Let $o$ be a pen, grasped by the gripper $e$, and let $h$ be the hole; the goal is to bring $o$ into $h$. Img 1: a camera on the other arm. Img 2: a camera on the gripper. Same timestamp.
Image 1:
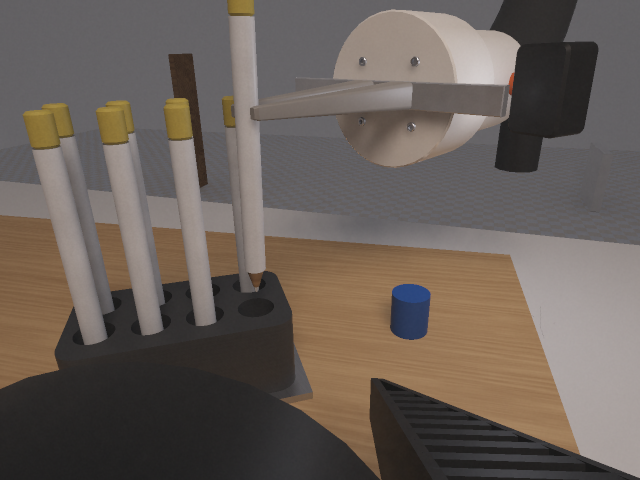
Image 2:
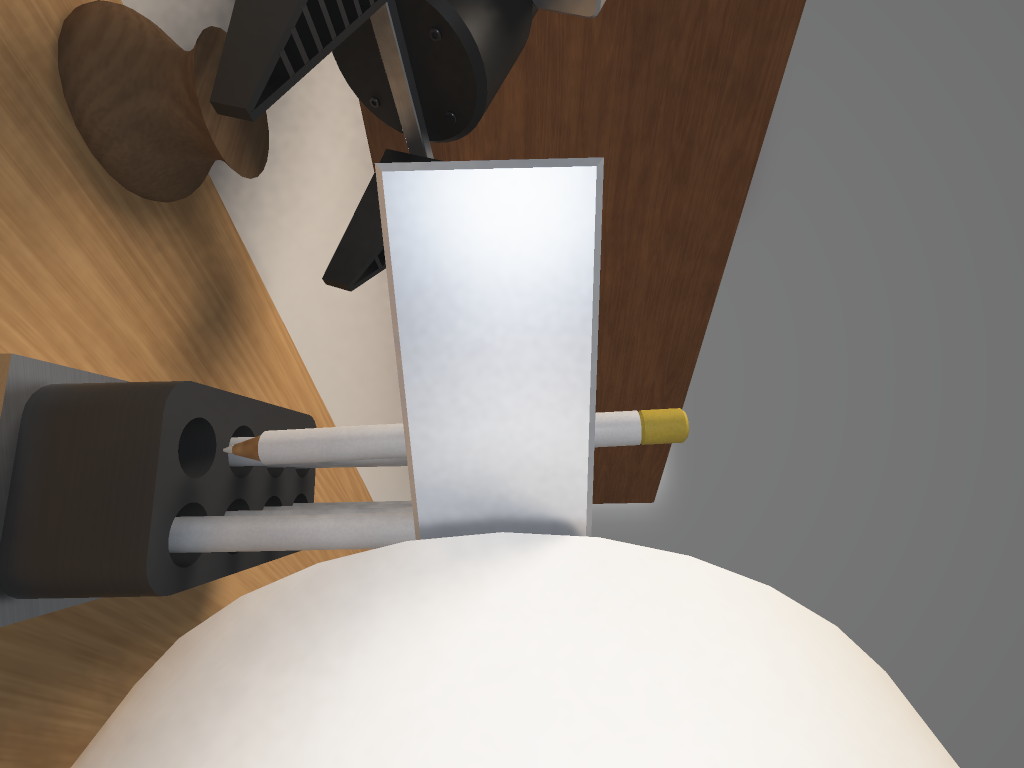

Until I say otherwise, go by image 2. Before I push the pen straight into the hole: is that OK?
Yes. It's lined up and straight, so push it straight in.

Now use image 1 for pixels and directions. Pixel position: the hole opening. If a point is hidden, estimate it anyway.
(255, 307)

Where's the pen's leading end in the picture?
(256, 291)

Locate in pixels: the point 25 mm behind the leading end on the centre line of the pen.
(254, 244)

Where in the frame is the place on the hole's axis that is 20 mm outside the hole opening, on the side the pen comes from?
(252, 270)

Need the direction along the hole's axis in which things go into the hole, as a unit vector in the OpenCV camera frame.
[0.02, 0.92, 0.39]

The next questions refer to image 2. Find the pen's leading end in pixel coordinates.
(224, 450)

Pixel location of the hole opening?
(198, 447)

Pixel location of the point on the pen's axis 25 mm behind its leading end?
(309, 445)

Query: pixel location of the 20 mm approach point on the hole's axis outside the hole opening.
(266, 446)

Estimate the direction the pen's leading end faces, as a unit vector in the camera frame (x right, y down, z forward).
[-1.00, 0.06, 0.02]

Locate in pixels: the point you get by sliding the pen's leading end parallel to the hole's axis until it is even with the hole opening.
(195, 450)

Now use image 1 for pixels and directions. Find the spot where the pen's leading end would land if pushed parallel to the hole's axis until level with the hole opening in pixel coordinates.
(257, 306)
